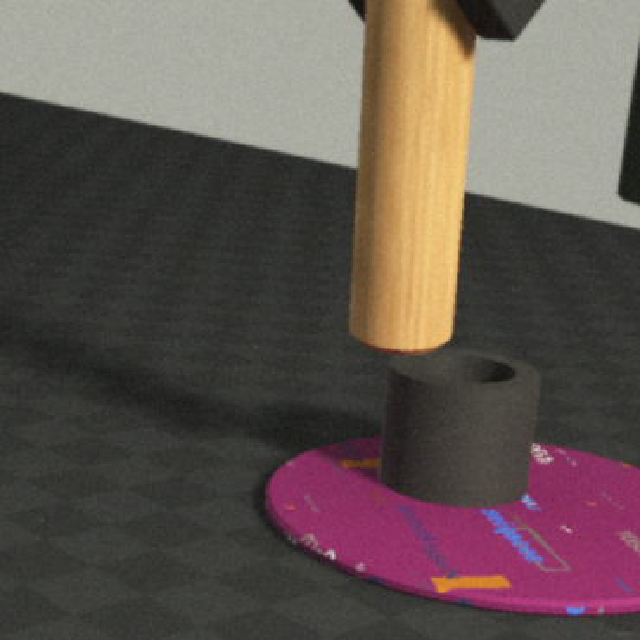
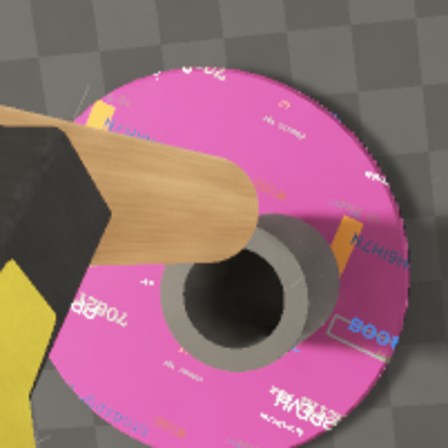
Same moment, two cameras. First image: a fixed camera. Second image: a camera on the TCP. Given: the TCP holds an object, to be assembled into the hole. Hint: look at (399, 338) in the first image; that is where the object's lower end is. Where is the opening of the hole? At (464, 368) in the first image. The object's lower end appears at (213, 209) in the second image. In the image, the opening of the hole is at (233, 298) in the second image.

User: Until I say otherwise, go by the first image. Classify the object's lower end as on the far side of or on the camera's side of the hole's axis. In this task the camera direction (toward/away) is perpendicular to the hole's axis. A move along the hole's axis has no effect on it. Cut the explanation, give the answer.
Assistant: camera's side

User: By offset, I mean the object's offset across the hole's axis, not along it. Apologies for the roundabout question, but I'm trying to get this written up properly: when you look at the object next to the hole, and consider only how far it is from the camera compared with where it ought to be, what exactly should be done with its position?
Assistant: Move it farther from the camera

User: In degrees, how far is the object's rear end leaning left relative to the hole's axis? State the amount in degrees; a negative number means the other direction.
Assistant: 1

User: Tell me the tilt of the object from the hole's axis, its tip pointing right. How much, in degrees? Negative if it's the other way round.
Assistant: 1

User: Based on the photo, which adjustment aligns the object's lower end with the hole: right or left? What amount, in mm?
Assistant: 14.4 mm right

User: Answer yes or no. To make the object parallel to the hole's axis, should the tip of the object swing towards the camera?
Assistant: yes

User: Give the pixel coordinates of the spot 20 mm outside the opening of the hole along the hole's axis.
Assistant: (474, 279)

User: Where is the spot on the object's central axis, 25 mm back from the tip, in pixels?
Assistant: (407, 226)

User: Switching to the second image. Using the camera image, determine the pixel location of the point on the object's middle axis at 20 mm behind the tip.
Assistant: (157, 204)

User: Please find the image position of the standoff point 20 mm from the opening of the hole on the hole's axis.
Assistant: (192, 316)

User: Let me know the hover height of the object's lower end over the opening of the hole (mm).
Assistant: 8.7

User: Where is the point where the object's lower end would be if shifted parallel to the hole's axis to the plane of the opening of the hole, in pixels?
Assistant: (230, 207)

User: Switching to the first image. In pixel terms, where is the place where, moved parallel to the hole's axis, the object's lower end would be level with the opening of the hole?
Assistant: (395, 378)

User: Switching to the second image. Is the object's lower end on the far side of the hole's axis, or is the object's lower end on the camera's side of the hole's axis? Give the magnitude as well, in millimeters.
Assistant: 6.1 mm to the camera's side

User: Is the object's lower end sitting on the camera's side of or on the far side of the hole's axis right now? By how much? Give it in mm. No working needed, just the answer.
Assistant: 6.1 mm to the camera's side
